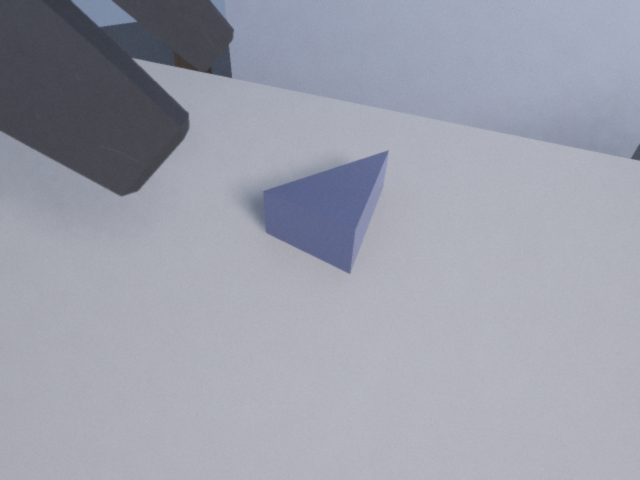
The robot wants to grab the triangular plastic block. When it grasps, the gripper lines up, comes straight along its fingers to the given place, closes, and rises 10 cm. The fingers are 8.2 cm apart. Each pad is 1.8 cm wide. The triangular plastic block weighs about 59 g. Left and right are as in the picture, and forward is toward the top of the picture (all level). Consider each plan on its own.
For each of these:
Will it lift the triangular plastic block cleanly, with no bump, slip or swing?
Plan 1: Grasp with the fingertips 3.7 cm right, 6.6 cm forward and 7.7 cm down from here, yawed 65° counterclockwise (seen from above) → Yes
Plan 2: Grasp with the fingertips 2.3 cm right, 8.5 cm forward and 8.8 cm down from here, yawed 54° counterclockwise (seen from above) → No
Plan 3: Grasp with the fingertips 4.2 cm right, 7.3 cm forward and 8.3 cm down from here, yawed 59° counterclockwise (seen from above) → Yes
